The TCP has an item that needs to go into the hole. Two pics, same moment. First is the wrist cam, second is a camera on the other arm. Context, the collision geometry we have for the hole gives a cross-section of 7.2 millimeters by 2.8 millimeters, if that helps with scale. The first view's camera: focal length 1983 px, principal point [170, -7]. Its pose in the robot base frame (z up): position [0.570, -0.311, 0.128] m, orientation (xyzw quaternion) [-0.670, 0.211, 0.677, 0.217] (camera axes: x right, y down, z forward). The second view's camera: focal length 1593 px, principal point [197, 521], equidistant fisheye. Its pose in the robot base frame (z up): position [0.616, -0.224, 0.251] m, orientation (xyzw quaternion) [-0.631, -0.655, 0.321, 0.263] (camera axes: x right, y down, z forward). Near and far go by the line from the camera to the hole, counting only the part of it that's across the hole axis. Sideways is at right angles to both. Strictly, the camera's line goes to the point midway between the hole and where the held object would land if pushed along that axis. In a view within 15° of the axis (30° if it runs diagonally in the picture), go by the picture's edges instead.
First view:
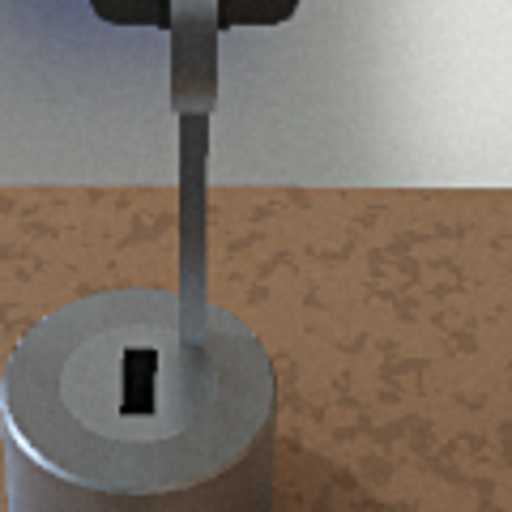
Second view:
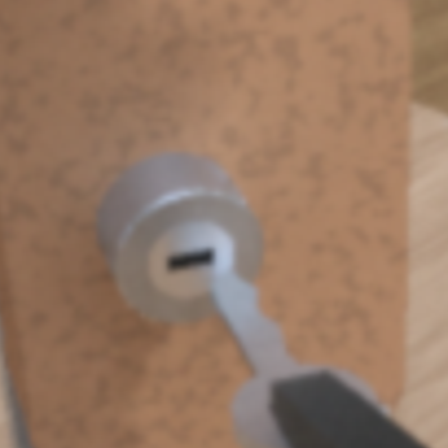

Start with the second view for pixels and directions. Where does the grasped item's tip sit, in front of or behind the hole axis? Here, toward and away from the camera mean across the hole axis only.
behind
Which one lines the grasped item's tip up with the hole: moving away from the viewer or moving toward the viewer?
toward
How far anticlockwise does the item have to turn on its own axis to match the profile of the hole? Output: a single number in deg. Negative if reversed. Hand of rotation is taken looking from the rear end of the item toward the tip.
0
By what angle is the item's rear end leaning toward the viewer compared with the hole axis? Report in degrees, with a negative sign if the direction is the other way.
0
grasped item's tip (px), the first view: [192, 335]
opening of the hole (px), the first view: [139, 382]
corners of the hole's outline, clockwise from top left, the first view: [123, 349], [157, 349], [155, 416], [120, 416]
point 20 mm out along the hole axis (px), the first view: [135, 191]
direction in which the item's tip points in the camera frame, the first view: [0.00, 0.82, 0.58]
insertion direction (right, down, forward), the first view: [0.00, 0.82, 0.58]
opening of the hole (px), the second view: [191, 259]
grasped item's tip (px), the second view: [226, 278]
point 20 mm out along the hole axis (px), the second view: [231, 333]
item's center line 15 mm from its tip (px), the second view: [257, 332]
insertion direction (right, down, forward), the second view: [-0.27, -0.62, 0.74]
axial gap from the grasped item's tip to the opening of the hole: 0 mm
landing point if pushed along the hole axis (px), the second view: [226, 277]
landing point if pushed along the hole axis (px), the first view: [192, 337]
